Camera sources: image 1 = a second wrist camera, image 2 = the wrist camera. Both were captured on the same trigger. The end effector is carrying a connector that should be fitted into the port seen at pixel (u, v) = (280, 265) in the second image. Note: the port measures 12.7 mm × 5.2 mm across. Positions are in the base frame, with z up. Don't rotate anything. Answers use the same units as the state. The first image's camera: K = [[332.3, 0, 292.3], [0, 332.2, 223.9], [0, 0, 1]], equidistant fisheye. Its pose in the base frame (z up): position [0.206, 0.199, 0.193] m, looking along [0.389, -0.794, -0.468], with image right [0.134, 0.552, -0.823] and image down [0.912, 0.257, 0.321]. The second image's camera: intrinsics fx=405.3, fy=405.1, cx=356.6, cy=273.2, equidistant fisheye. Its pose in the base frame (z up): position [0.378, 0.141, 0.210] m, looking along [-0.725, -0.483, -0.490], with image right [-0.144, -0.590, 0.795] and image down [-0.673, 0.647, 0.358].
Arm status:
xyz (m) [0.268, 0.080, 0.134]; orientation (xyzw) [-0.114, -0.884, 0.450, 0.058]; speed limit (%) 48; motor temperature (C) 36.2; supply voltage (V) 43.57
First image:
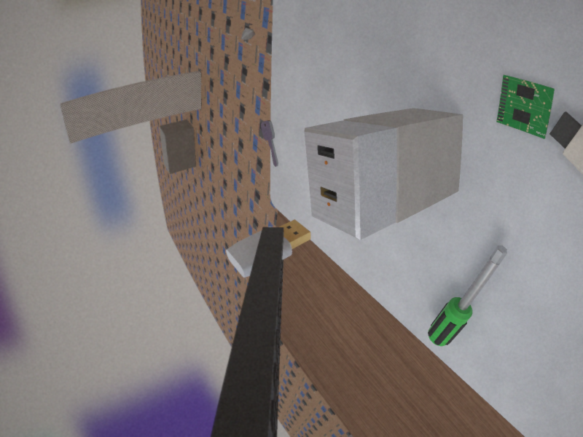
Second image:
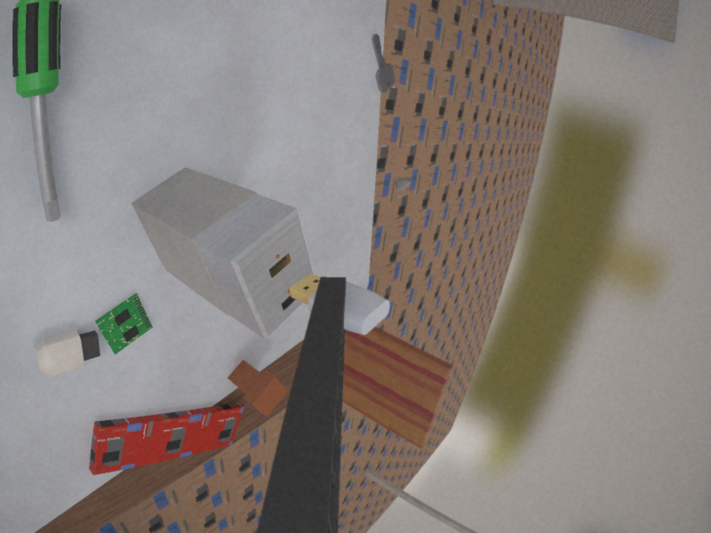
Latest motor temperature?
36.2 C
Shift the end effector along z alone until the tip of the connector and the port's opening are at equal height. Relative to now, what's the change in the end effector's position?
[0.000, 0.000, -0.023]
